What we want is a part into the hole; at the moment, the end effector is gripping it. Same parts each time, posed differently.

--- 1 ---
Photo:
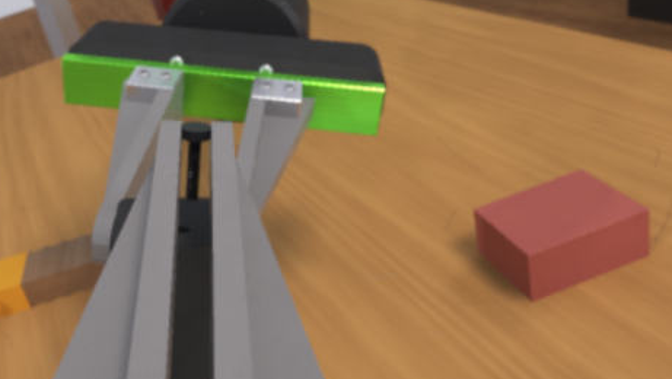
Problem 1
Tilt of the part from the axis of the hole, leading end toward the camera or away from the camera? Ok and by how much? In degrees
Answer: toward, 1.3°

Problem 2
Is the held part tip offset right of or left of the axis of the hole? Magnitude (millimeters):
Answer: right, 1.9 mm

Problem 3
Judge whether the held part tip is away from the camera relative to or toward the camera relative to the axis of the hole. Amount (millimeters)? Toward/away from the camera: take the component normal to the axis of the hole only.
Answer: away, 1.3 mm

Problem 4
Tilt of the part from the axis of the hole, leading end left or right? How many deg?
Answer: left, 1.9°

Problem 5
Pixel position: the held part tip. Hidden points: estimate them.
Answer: (191, 198)

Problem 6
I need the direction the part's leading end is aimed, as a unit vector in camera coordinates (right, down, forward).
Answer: [-0.07, 0.96, 0.26]

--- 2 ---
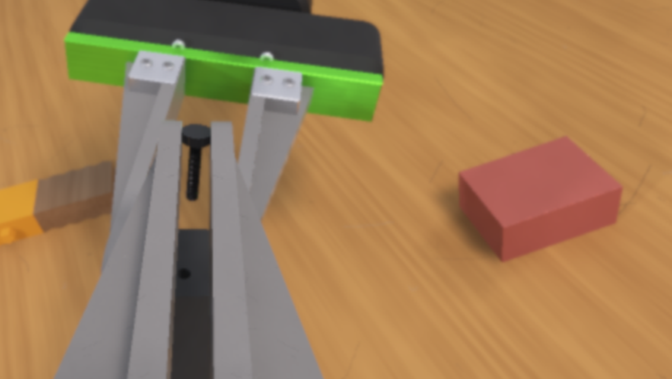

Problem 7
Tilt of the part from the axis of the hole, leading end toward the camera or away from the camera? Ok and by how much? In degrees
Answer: toward, 7.0°

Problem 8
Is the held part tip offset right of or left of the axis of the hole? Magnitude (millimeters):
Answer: right, 1.3 mm

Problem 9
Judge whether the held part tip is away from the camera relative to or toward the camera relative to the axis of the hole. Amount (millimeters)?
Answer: toward, 0.3 mm

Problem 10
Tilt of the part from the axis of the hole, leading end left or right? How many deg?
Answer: left, 1.9°

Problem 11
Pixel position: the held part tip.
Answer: (192, 197)

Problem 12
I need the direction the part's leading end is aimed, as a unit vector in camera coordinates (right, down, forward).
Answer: [-0.09, 0.92, 0.39]

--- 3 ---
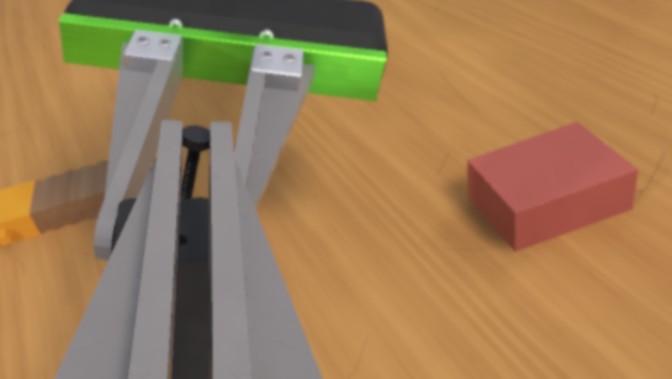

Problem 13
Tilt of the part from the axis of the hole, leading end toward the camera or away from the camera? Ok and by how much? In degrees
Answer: 0.0°

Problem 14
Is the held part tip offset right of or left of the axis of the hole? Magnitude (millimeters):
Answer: right, 1.0 mm

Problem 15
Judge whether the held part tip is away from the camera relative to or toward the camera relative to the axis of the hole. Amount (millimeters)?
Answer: away, 2.4 mm

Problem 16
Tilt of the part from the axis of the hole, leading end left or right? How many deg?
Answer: left, 7.6°

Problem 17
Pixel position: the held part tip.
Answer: (185, 196)

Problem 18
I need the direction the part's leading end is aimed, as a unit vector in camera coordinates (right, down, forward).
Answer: [-0.18, 0.88, 0.45]

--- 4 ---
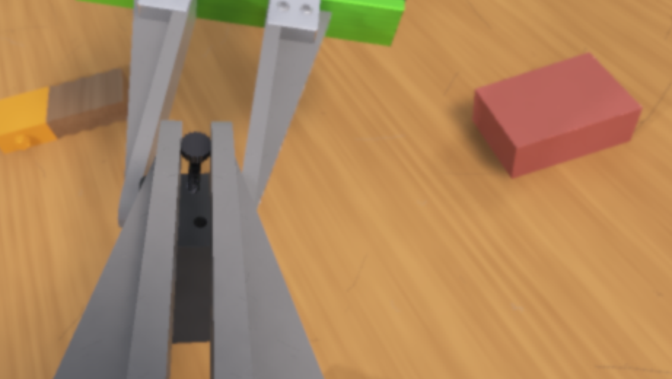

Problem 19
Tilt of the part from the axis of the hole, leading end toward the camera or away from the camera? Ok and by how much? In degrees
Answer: away, 4.9°

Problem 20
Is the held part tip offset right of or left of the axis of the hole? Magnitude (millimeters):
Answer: left, 2.0 mm

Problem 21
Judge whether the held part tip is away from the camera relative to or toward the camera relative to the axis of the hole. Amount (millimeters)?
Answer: away, 0.9 mm

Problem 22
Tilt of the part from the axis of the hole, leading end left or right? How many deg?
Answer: left, 1.3°

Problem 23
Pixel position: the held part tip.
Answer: (193, 188)

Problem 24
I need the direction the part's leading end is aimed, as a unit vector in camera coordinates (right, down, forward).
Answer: [-0.07, 0.69, 0.72]

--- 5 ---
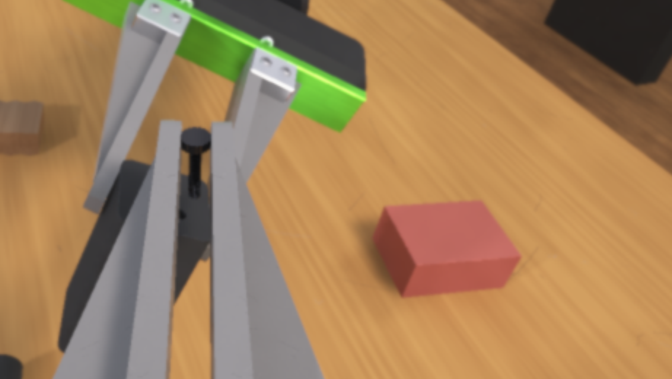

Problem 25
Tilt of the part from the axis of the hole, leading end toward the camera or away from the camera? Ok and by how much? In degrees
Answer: away, 9.3°

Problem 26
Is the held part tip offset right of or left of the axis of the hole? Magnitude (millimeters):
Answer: right, 1.0 mm

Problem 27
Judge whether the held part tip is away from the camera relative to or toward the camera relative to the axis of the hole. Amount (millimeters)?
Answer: toward, 3.0 mm

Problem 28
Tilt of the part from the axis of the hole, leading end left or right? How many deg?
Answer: right, 19.3°

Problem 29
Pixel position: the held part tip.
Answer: (194, 195)

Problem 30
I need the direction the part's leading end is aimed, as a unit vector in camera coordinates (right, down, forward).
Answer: [-0.05, 0.85, 0.53]

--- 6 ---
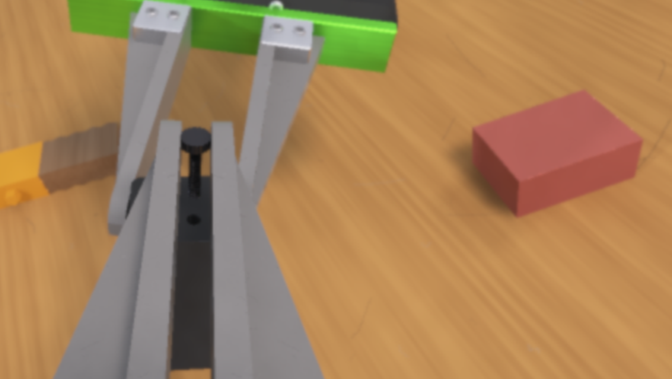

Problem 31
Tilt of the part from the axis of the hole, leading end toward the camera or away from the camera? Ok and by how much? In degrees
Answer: 0.0°

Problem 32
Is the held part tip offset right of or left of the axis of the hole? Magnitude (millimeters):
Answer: 0.0 mm

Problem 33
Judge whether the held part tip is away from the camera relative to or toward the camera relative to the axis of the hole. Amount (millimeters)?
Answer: 0.0 mm

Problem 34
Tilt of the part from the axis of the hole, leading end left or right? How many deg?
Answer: 0.0°

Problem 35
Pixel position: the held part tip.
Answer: (194, 195)

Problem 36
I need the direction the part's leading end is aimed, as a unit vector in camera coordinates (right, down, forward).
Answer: [-0.05, 0.85, 0.53]

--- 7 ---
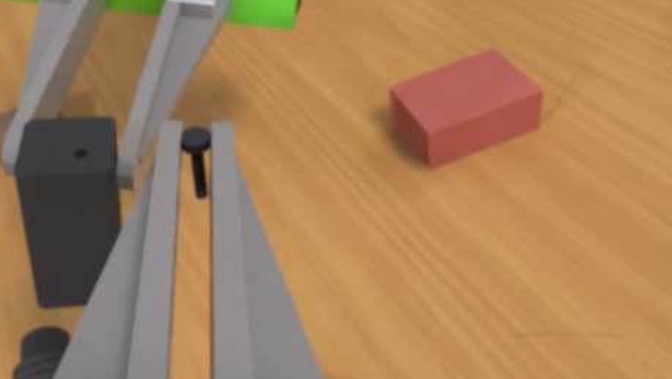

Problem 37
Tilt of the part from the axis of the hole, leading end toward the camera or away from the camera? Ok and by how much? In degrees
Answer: toward, 1.0°

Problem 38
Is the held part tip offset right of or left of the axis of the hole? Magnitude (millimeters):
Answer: right, 29.0 mm

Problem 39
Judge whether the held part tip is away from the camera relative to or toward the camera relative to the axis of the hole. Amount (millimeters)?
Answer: toward, 18.4 mm

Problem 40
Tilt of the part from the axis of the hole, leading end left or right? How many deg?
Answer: right, 6.3°

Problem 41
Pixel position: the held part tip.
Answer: (201, 195)

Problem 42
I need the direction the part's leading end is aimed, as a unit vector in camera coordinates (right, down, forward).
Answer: [0.07, 0.85, 0.53]

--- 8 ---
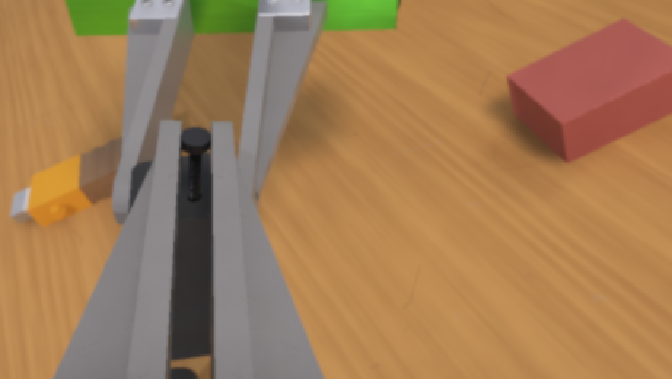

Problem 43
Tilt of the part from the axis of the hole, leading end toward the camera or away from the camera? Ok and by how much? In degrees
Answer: away, 2.1°

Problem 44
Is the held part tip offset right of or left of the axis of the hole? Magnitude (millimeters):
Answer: 0.0 mm

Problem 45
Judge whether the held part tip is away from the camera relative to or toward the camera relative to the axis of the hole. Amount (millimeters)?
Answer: 0.0 mm

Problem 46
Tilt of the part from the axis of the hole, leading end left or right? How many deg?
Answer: left, 9.5°

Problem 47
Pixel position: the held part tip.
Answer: (194, 195)

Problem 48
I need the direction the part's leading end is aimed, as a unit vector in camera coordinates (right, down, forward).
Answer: [-0.05, 0.85, 0.53]
